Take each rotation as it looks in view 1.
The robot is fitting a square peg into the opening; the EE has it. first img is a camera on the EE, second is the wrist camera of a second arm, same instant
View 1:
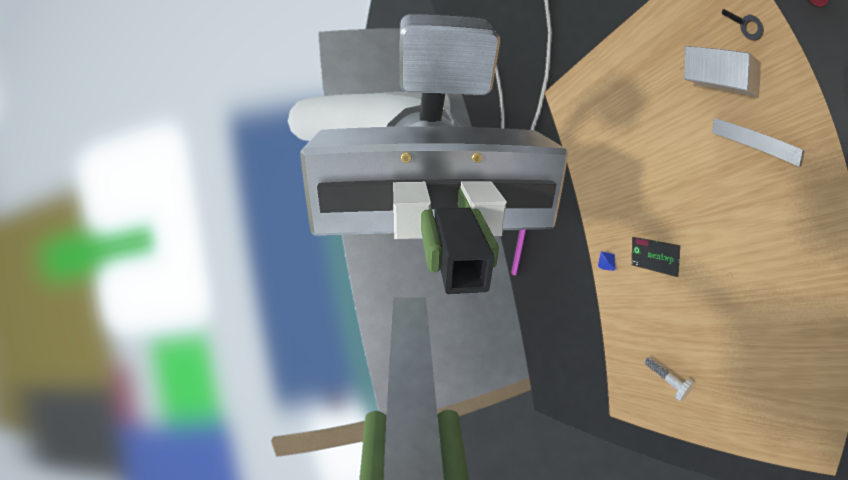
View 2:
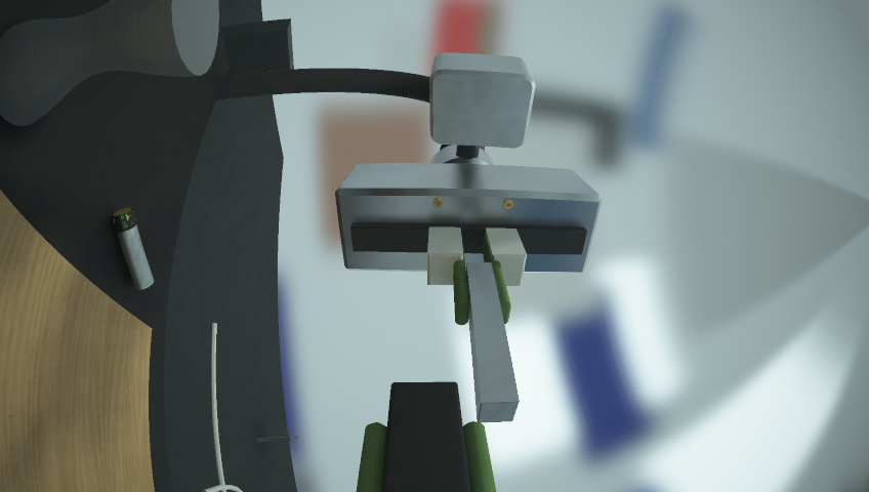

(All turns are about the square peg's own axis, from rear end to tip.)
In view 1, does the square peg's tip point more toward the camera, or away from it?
Away
